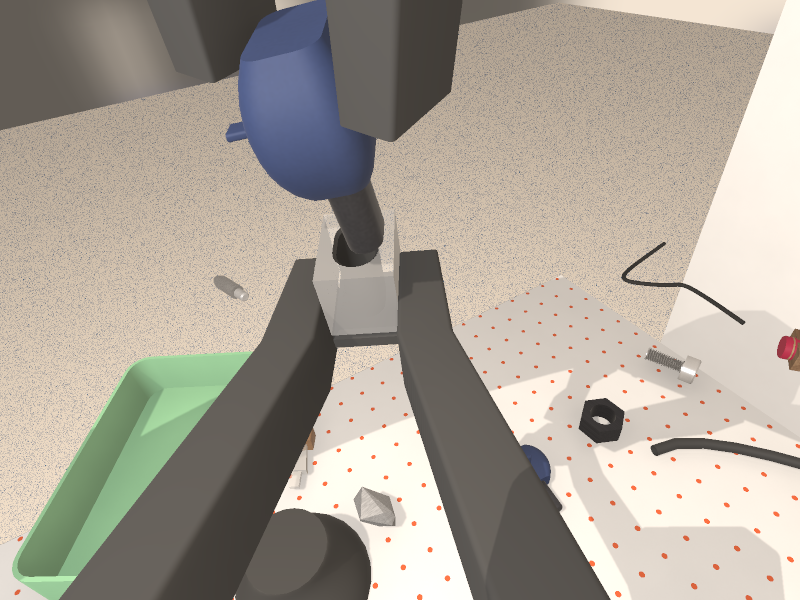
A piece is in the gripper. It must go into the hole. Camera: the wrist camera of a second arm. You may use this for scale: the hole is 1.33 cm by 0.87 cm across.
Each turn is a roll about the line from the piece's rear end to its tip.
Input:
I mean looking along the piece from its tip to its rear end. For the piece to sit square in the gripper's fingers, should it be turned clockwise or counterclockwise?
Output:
counterclockwise
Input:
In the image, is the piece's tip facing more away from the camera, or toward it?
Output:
away
